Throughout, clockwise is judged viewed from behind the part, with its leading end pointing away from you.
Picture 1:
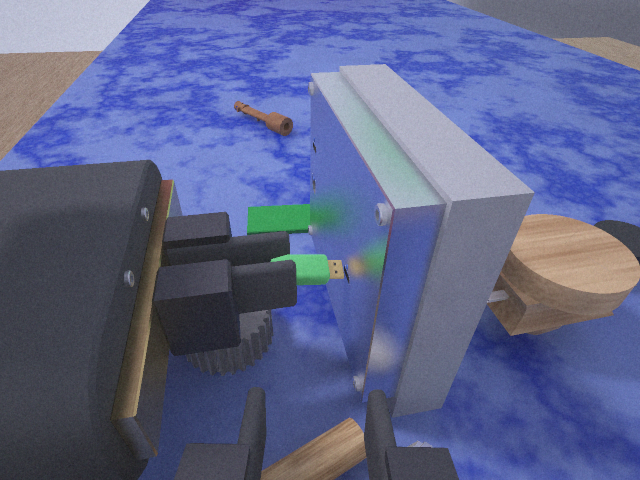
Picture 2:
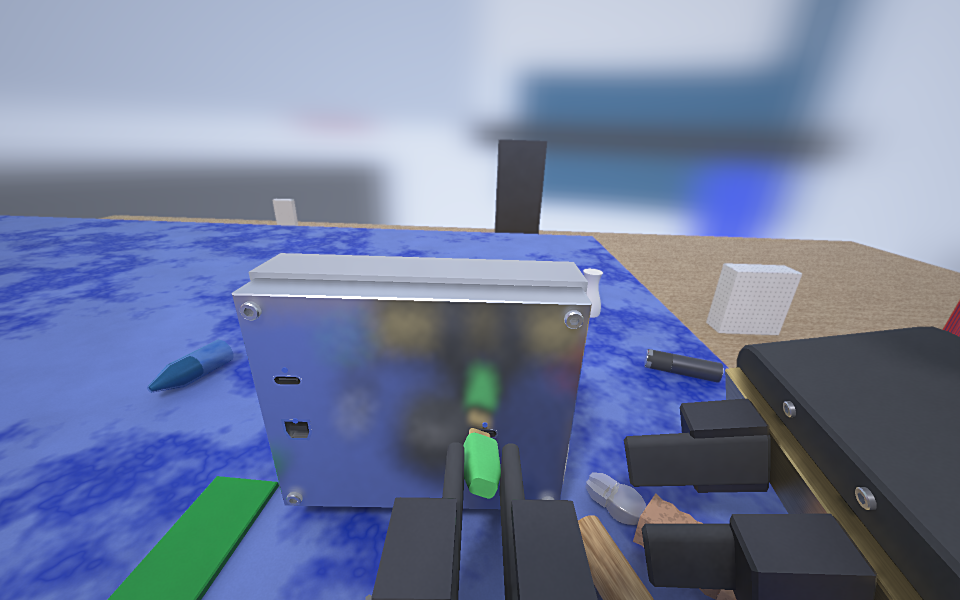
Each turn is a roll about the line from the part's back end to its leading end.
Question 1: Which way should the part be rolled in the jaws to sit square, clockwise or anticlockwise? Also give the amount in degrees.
Anticlockwise, 21°
